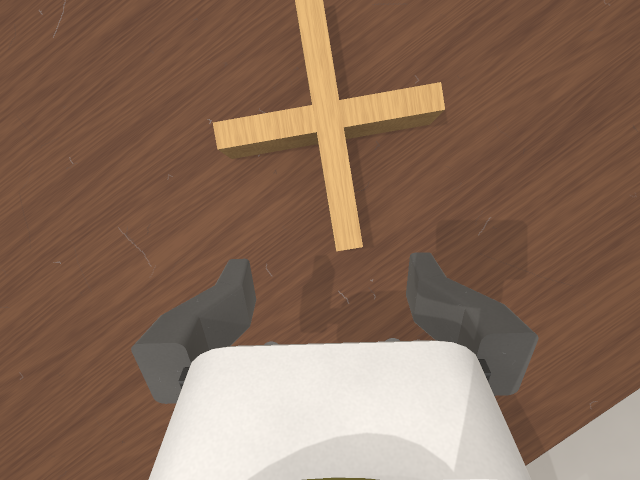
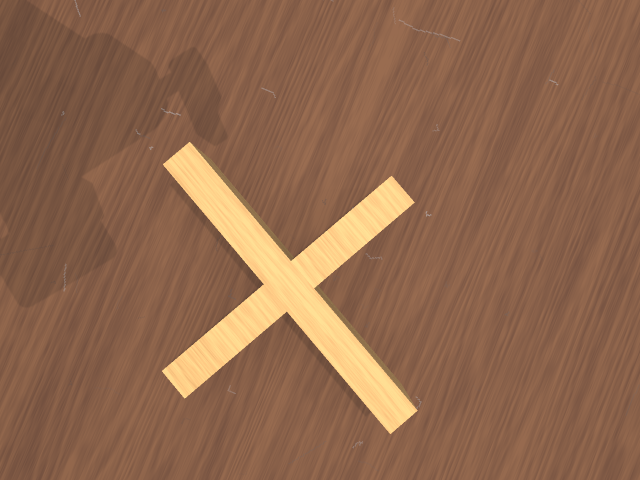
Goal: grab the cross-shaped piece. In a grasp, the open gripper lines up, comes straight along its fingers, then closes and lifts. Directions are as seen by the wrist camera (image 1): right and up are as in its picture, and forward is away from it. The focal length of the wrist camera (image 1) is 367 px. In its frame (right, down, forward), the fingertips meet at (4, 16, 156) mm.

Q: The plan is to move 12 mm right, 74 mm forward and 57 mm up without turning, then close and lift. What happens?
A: It's held firmly, and lifts cleanly.

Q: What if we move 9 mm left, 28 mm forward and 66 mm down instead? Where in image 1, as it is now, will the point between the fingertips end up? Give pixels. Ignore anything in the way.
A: (310, 403)

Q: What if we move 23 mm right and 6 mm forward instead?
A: (381, 277)

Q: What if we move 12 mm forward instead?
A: (329, 275)

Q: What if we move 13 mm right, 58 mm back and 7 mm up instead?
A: (385, 274)

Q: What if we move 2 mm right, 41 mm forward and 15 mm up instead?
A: (330, 242)

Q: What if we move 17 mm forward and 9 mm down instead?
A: (329, 292)

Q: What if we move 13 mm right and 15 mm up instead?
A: (360, 244)

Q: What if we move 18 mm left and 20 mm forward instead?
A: (290, 274)
